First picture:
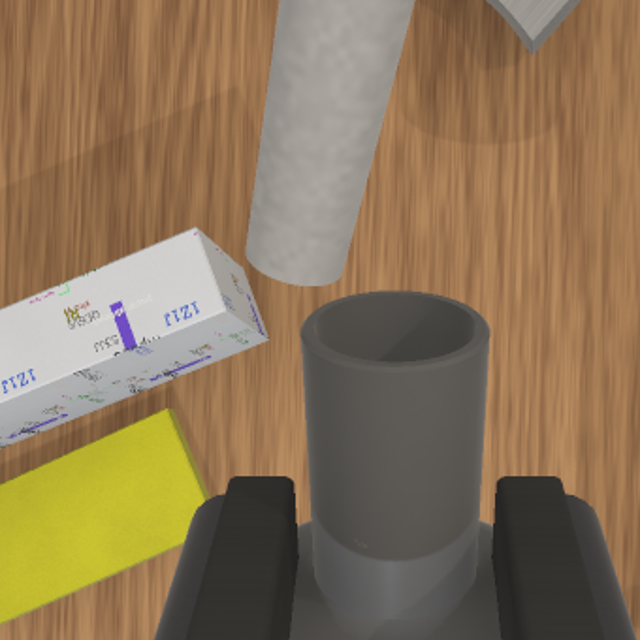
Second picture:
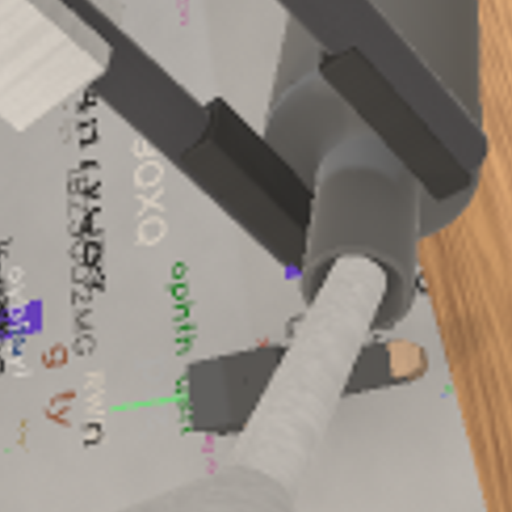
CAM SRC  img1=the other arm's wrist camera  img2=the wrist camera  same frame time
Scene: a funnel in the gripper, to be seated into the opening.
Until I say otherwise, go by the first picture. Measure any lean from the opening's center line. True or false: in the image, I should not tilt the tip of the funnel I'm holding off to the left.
True

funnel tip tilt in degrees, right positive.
-14

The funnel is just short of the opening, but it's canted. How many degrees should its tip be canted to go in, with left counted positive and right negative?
-14°

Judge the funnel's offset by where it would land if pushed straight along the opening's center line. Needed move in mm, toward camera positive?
-9 mm

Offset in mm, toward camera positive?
9 mm

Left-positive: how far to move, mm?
-9 mm

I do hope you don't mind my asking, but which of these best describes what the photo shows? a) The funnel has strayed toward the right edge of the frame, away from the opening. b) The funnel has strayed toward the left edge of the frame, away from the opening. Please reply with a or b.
b

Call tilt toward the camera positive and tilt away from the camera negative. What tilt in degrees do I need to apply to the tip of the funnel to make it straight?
+7°
